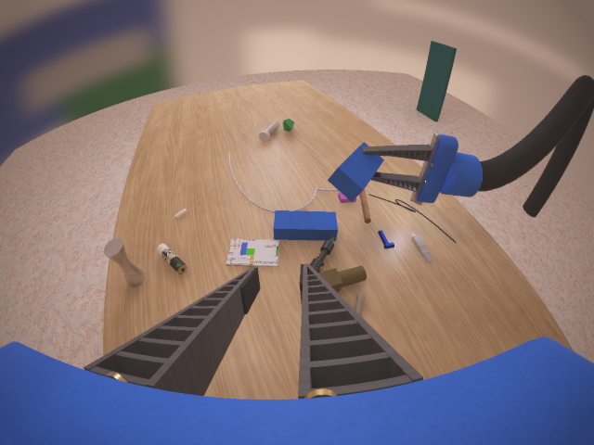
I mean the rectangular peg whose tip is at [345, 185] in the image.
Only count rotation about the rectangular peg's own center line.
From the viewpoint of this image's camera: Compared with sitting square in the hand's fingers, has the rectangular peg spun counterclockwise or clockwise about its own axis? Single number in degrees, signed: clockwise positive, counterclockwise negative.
25

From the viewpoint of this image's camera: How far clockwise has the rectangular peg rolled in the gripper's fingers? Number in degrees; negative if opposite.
25

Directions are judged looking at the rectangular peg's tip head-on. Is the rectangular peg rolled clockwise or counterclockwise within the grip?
Clockwise

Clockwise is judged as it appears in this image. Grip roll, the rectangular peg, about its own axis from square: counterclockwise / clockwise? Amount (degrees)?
Clockwise, 25°
